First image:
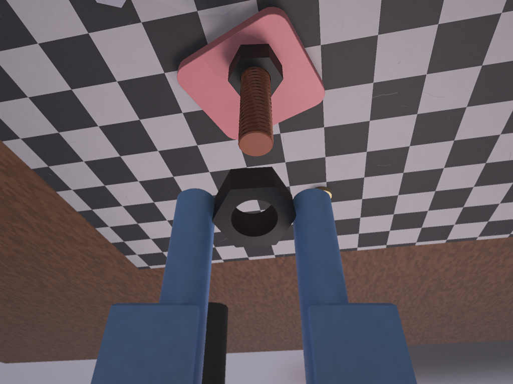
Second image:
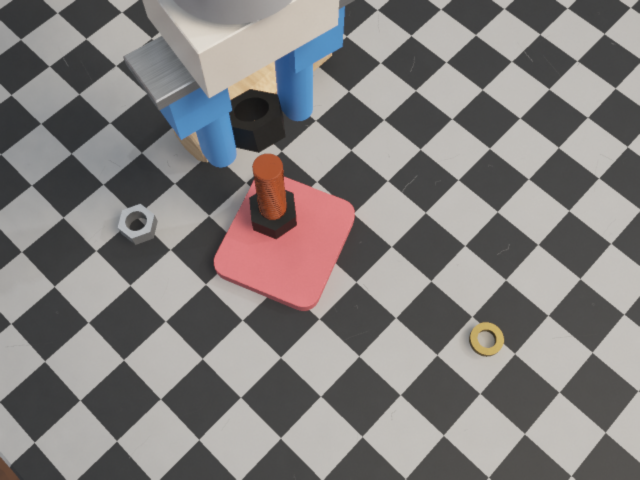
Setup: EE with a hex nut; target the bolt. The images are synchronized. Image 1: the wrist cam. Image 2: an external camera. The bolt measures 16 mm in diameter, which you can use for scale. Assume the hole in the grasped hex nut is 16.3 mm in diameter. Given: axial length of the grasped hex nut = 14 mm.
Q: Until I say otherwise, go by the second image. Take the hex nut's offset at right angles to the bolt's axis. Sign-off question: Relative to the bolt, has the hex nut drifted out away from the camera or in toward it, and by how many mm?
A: Out away from the camera, 2 mm

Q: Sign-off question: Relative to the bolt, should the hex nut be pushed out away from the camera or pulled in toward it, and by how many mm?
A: In toward the camera, 2 mm

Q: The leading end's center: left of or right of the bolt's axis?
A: Left

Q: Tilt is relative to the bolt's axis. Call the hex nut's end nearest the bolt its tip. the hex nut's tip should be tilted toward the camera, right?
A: no

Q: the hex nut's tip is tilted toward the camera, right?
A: yes

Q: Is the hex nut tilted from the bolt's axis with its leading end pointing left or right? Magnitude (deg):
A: 6° right

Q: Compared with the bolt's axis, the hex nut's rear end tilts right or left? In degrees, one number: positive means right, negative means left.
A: -6
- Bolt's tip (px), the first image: (255, 144)
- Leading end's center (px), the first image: (252, 196)
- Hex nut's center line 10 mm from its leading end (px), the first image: (254, 212)
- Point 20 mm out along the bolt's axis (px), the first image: (256, 179)
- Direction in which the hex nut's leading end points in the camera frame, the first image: [-0.05, -0.55, 0.83]
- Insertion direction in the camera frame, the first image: [0.00, -0.78, 0.62]
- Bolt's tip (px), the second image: (267, 166)
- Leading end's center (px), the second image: (257, 131)
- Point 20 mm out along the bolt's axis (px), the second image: (264, 146)
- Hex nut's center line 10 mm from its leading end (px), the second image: (253, 115)
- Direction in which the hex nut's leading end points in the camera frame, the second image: [0.14, 0.62, 0.77]
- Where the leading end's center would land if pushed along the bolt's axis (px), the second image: (261, 163)
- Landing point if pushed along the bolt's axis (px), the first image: (252, 139)
